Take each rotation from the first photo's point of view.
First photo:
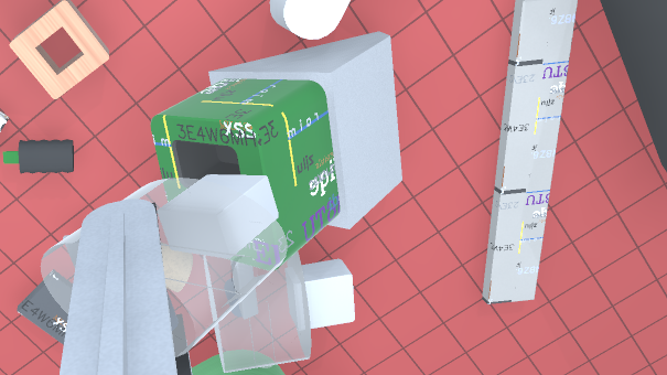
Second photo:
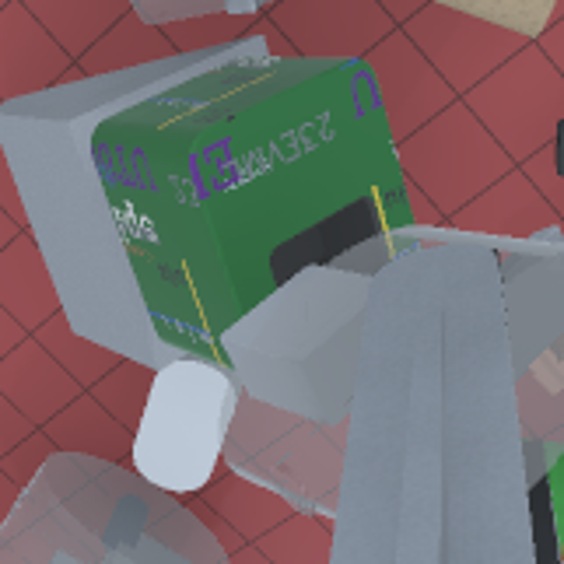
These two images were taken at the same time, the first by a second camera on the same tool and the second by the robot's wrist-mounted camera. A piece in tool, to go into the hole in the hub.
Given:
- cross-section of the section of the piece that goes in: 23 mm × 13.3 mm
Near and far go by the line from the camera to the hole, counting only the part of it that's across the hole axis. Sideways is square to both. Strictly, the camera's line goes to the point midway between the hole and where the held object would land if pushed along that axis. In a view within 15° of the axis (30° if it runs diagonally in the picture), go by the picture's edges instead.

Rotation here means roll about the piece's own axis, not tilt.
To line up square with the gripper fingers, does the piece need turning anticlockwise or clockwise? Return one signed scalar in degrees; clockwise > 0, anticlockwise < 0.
7

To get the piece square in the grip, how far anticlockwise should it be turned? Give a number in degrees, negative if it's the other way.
-7
